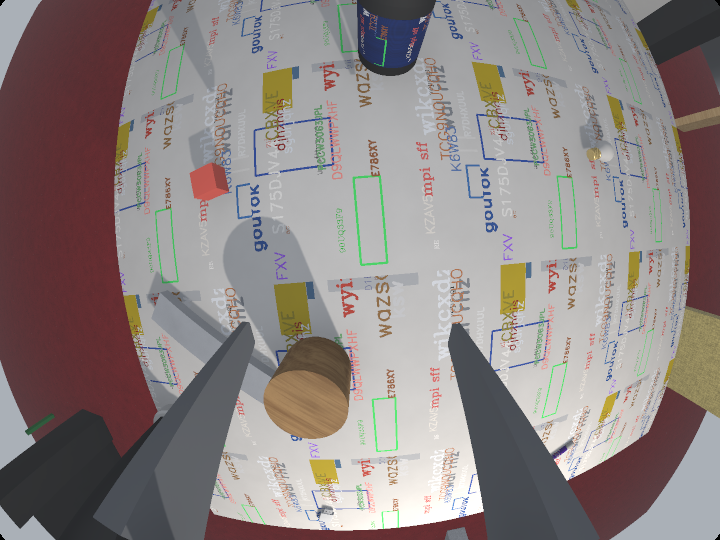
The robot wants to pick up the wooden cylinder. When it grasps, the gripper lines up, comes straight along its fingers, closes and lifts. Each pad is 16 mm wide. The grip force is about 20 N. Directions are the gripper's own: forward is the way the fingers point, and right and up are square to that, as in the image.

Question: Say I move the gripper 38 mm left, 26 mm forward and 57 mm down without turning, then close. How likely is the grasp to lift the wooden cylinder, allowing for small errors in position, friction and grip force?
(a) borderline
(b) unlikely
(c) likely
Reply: b

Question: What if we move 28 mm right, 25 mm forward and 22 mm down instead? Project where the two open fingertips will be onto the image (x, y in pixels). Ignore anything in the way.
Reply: (312, 335) and (473, 333)

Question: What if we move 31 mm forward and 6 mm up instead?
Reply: (266, 292) and (438, 293)

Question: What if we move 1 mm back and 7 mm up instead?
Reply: (248, 323) and (452, 324)

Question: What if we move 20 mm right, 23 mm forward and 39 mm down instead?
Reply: (304, 355) and (458, 353)

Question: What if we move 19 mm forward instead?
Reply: (262, 311) and (441, 312)

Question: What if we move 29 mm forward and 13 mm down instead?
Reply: (270, 318) and (435, 319)

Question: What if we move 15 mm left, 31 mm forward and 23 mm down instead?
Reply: (252, 327) and (409, 330)
